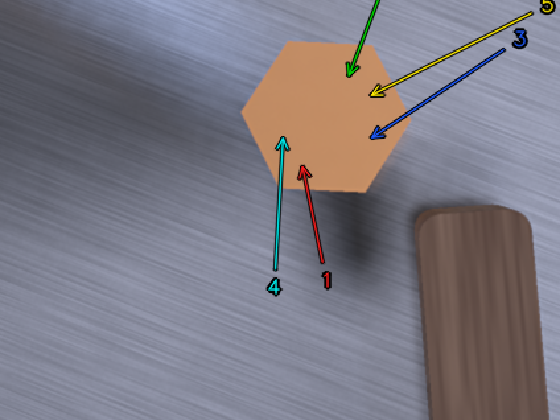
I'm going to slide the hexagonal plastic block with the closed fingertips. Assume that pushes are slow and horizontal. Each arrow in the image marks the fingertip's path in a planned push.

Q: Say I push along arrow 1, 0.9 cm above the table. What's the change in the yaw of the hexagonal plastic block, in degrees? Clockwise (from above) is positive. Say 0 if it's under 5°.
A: 17
